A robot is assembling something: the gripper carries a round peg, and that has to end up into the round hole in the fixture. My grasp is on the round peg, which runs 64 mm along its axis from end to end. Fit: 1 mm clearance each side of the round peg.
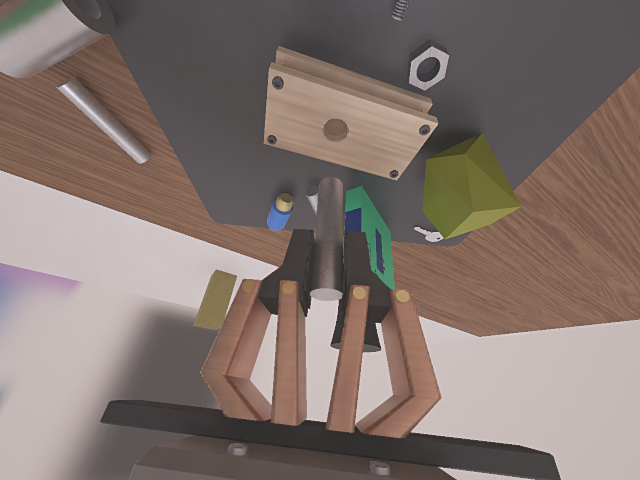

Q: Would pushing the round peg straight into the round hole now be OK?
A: Not yet. Tilt the round peg's tail end 2.1° left, pivoting on its tip. Move the round peg 6 mm to the near side. Then slide it straight in.
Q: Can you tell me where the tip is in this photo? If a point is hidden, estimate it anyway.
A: (330, 186)
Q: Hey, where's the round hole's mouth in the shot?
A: (335, 130)
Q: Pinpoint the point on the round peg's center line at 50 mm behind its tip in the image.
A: (327, 265)
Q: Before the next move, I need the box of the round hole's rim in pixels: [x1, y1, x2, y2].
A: [323, 119, 347, 141]
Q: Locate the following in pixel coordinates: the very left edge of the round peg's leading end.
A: (318, 185)
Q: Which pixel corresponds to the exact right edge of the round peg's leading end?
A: (343, 187)
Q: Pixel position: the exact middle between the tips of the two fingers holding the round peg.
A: (329, 244)
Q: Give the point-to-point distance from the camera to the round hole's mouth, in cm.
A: 16.9 cm
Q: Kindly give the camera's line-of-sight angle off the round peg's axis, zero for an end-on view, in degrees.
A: 43.2°
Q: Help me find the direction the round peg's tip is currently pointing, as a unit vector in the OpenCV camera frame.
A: [0.05, -0.82, 0.56]
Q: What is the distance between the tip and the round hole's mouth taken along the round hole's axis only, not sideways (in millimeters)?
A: 43 mm
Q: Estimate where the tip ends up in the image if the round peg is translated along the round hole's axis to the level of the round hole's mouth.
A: (335, 139)
